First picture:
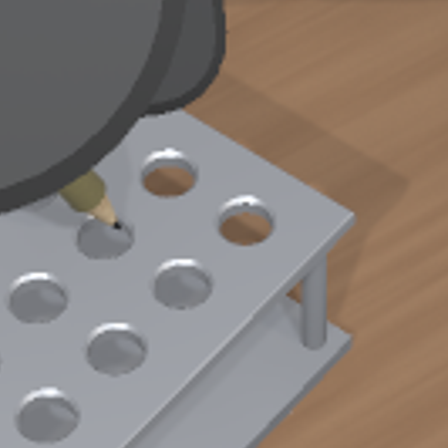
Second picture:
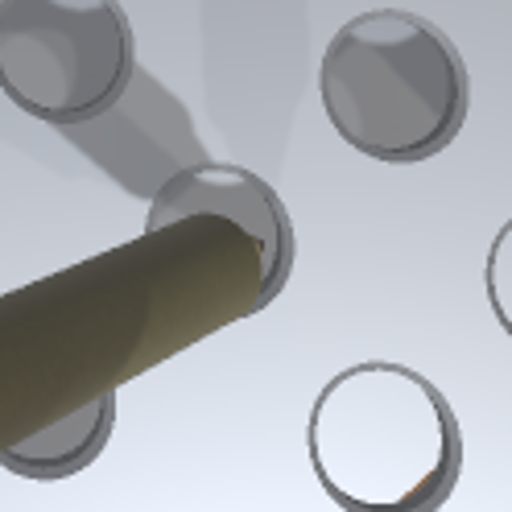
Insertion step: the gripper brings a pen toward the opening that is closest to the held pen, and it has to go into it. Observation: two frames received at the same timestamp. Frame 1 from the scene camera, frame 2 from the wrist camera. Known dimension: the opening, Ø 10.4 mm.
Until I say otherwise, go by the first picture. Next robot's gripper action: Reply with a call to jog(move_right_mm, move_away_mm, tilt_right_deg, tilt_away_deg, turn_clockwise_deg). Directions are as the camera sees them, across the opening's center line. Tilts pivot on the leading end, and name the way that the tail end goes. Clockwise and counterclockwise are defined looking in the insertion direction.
jog(-3.0, -0.3, 24, 4, 0)
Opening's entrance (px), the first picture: (104, 234)
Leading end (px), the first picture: (119, 228)
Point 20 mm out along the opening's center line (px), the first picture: (98, 167)
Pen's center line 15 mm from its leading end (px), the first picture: (82, 189)
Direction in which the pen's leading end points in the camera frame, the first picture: [0.38, 0.48, 0.79]
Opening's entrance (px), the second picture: (219, 240)
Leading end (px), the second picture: (259, 244)
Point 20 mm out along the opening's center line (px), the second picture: (258, 278)
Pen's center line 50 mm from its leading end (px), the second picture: (41, 351)
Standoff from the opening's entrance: 1 mm
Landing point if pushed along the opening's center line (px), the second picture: (257, 242)
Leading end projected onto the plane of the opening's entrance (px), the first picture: (119, 232)

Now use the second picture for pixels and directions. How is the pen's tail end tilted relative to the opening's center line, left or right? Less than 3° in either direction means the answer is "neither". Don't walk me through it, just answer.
Left

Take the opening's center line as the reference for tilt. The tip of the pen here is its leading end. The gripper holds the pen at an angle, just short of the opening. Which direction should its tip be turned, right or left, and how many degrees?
Left, 25 degrees
